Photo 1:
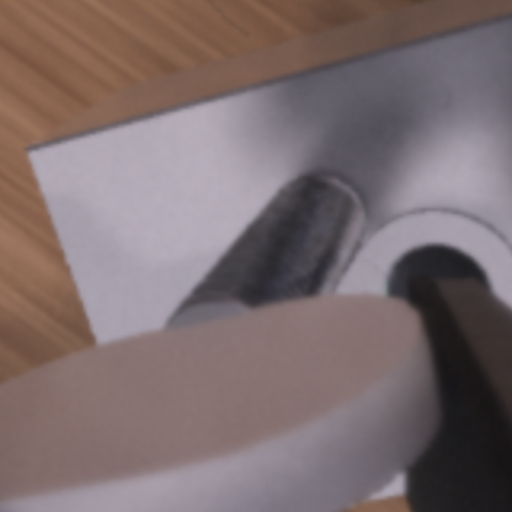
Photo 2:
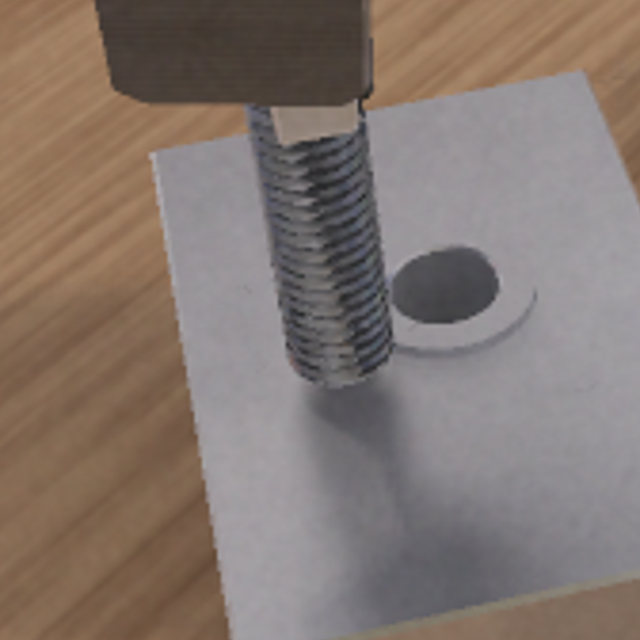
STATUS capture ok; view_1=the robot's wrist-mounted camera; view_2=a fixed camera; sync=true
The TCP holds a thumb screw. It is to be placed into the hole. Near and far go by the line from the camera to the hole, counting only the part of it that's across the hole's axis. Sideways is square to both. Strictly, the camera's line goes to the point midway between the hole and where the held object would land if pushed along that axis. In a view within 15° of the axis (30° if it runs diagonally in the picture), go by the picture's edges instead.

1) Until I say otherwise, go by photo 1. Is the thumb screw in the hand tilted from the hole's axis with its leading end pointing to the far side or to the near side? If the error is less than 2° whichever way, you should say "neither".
neither

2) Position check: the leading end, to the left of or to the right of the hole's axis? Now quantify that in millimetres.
Left, 13.9 mm

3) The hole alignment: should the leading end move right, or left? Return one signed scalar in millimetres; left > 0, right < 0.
-13.9

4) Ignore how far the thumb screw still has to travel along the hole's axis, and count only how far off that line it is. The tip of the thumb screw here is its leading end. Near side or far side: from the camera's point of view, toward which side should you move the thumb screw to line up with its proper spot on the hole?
Far side

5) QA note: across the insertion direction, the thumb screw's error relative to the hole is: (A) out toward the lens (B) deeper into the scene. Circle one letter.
A

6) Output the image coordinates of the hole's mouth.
(437, 296)

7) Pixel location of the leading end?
(319, 220)

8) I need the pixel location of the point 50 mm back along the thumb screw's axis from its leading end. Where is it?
(145, 459)

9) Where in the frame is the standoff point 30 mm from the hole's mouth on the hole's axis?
(381, 431)

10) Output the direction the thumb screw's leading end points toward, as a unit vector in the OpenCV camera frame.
[0.24, -0.29, 0.93]

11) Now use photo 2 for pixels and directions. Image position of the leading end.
(341, 350)

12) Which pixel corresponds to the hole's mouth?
(443, 283)

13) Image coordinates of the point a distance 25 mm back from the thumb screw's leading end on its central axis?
(308, 137)

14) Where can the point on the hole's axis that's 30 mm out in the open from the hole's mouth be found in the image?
(414, 30)

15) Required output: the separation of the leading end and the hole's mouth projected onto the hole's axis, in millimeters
2.3 mm

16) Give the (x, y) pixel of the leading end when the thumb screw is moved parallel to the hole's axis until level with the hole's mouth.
(344, 368)

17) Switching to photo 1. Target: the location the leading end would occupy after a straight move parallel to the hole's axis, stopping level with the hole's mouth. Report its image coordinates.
(324, 213)

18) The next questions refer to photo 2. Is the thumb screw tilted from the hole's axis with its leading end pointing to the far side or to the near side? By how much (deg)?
0°
